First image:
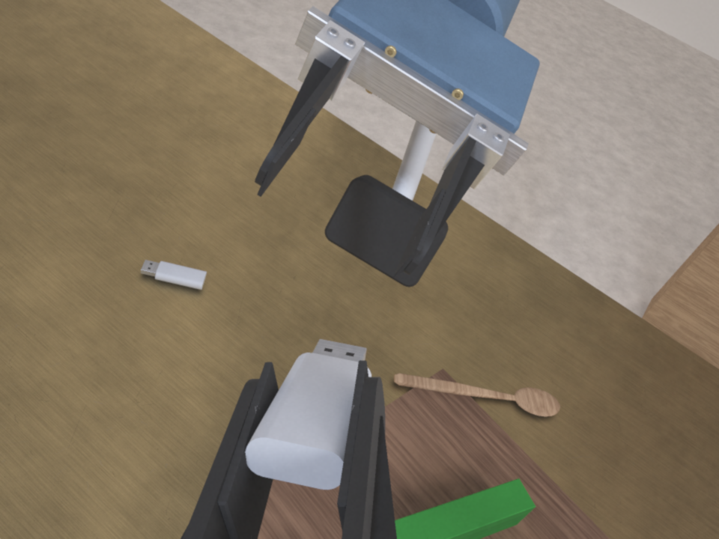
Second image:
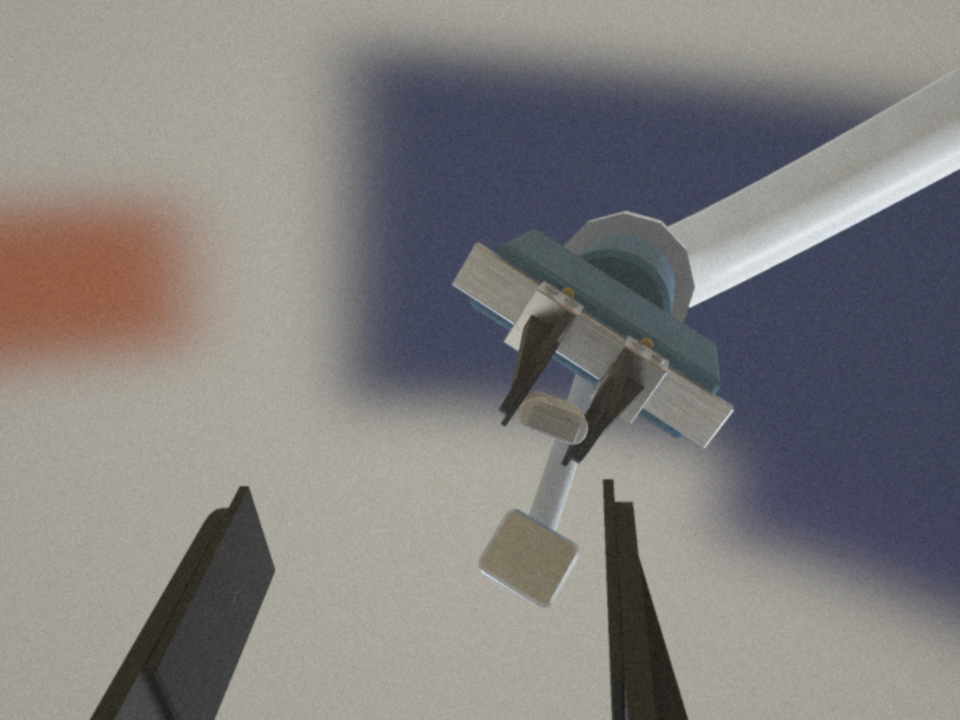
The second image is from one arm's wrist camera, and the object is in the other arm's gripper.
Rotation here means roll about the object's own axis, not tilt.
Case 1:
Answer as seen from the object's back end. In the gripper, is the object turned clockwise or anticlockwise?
clockwise
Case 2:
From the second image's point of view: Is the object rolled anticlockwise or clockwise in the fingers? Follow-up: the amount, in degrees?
anticlockwise, 13 degrees
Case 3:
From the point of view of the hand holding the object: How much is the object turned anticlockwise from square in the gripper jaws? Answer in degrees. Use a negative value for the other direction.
-13
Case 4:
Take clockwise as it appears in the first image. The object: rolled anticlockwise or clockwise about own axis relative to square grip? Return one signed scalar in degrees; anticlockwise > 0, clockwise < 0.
-13
